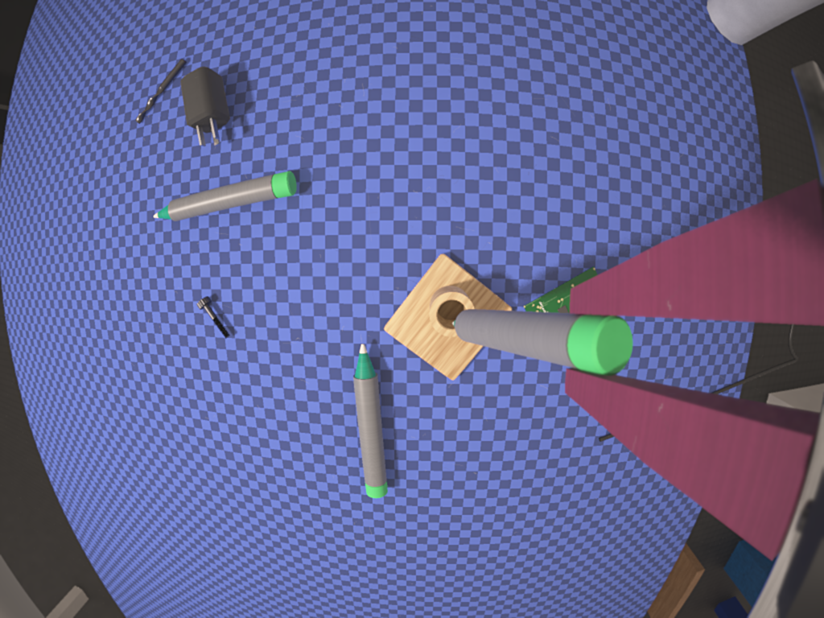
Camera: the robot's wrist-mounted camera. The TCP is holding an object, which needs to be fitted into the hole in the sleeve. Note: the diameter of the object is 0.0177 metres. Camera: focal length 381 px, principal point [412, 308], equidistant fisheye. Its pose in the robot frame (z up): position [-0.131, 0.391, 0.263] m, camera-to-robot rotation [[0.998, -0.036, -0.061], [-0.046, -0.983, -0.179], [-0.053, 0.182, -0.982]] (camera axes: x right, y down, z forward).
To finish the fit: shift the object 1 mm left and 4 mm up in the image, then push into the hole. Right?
No. Swing the object's back end 18 degrees left and 9 degrees down in the image, pivoting on its leading end. Then make that move, and push it straight in.

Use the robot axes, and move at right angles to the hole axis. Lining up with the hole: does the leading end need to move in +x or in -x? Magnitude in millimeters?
-x, 1 mm

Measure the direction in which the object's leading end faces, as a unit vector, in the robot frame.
[-0.32, -0.14, -0.94]

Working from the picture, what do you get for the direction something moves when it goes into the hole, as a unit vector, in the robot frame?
[0.00, 0.00, -1.00]

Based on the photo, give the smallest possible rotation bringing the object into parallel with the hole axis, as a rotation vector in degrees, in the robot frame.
[8, -19, 0]

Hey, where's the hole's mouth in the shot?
[452, 314]

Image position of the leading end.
[454, 323]

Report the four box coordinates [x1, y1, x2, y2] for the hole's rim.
[437, 299, 467, 329]

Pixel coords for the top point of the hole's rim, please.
[452, 299]

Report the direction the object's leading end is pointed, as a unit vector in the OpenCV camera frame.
[-0.26, -0.02, 0.97]

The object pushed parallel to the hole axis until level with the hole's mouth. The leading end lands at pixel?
[453, 321]
